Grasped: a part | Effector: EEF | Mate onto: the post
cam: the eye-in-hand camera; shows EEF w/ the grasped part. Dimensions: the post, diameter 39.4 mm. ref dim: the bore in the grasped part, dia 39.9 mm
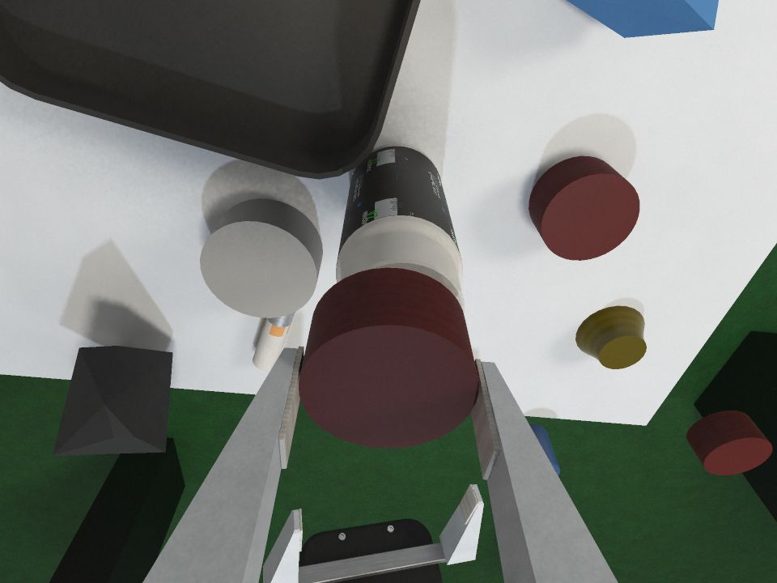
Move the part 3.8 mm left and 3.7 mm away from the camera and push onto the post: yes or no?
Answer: No. That move goes the wrong way. Shift the part 3.8 mm right and 3.7 mm away from the camera. Then push it straight on.
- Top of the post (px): (400, 315)
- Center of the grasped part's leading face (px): (388, 331)
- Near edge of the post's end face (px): (400, 263)
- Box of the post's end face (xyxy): [339, 263, 462, 359]
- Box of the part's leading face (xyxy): [311, 267, 464, 384]
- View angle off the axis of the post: 39°
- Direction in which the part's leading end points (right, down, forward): [0.00, -0.59, 0.81]
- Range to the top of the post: 13.8 cm
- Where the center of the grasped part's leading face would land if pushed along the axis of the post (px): (388, 305)
